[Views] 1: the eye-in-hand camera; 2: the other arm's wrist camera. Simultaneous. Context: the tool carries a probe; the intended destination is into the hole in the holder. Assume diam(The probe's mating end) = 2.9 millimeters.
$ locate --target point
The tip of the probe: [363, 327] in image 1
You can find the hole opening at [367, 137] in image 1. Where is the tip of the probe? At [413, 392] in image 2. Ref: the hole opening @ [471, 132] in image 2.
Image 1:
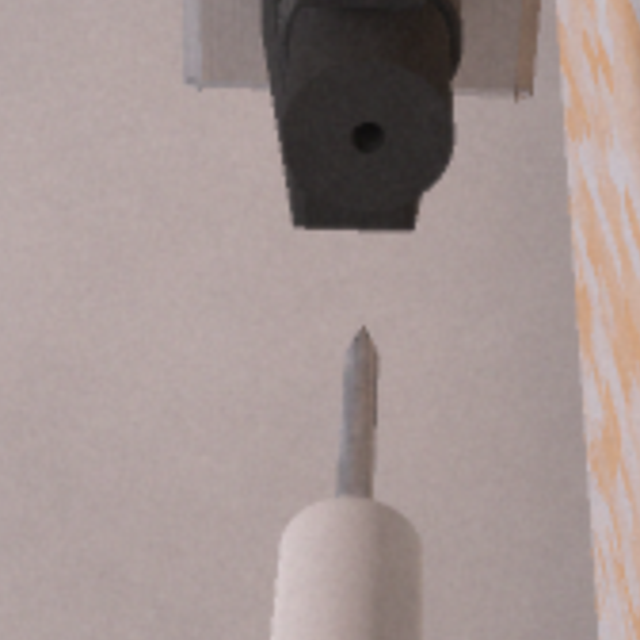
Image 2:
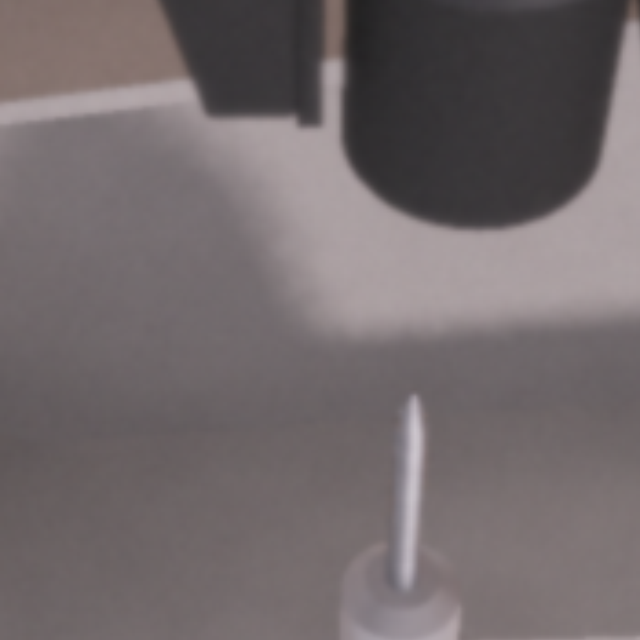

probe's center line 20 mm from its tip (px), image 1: [355, 480]
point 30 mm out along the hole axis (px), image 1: [363, 319]
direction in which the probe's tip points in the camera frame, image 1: [0.06, -0.47, 0.88]
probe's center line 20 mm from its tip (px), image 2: [404, 539]
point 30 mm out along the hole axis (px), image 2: [441, 406]
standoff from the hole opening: 28.1 mm
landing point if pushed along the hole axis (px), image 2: [436, 132]
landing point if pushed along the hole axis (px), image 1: [367, 157]
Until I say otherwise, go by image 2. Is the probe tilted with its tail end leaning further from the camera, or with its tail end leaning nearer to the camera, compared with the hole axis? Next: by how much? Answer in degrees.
1° nearer
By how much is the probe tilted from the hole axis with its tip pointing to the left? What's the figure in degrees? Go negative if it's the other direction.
+1
